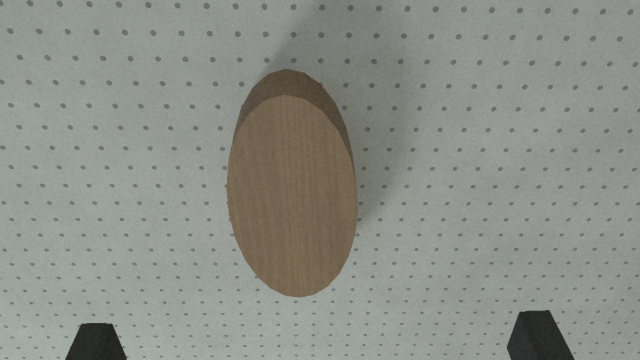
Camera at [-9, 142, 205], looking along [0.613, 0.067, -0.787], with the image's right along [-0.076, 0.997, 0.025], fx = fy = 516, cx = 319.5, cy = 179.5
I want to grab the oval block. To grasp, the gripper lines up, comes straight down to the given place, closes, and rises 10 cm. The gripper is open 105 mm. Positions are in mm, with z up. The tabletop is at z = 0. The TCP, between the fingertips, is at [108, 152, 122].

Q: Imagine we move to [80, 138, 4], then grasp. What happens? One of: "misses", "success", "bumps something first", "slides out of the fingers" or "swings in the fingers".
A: misses

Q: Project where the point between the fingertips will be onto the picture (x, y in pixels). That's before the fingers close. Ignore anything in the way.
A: [282, 50]

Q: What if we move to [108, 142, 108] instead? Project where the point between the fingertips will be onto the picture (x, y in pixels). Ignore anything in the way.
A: [281, 291]
